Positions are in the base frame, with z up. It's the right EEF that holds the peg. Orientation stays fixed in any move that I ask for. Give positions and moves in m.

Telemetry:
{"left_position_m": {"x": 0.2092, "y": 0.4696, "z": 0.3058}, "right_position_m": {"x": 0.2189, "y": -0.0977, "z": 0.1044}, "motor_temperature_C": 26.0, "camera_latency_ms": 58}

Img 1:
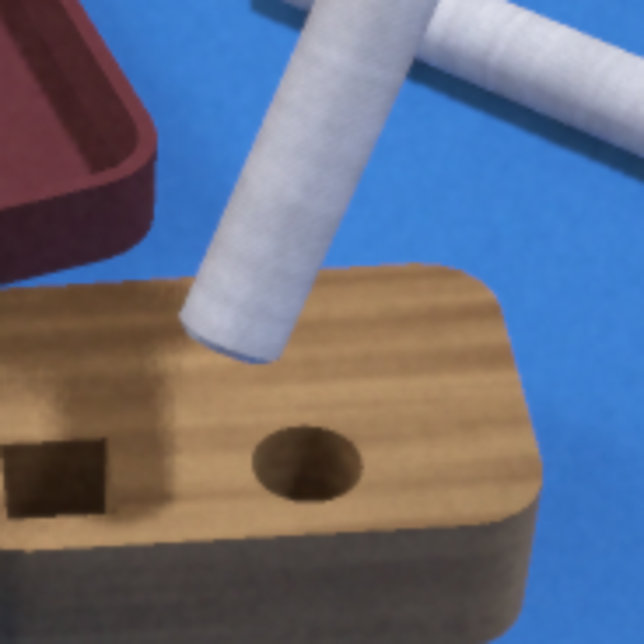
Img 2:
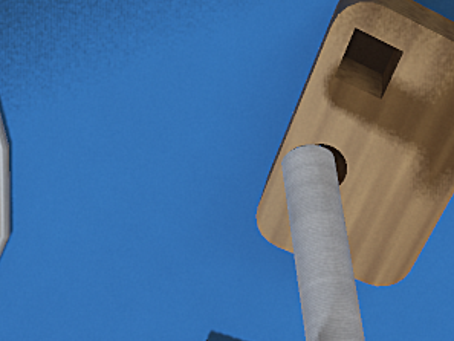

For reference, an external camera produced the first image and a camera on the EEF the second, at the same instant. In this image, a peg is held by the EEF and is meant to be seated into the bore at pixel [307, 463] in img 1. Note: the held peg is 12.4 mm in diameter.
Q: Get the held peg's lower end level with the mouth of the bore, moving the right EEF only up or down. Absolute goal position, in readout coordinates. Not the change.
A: {"x": 0.2189, "y": -0.0977, "z": 0.0781}
